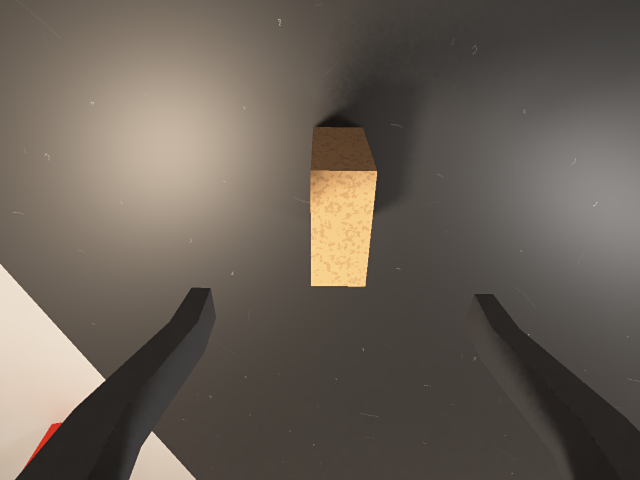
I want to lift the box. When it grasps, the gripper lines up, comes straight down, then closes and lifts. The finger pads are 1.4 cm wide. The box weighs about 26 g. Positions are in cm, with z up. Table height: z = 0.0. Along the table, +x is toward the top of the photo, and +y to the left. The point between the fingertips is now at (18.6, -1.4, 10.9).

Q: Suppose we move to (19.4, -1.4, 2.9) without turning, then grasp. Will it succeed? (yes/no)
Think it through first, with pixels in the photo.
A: Open fingertips: (248, 184) and (419, 188)
Their height above the table: 2.9 cm
Way in: clear.
The fingers overlap it by 3.2 cm from their tips.
Width at the pads: 2.7 cm
Once gripped, the pads press on it head-on.
Weight: about 26 g
Center of mass: (338, 203), 0.9 cm horizontally from the middle of where it's gripped
The pads can hold that.
Answer: yes

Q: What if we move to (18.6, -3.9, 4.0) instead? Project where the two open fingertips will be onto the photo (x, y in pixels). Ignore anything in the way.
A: (295, 207) and (470, 211)

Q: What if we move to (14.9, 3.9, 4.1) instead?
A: (158, 266) and (317, 270)

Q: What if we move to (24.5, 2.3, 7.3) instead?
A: (100, 100) and (362, 107)

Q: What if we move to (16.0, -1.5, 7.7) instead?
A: (241, 296) and (434, 300)

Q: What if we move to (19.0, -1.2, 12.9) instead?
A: (185, 339) and (485, 345)

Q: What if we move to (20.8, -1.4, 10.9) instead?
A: (202, 252) and (484, 258)

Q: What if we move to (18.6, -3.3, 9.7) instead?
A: (269, 281) and (506, 286)

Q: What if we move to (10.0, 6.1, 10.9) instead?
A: (84, 436) and (271, 439)
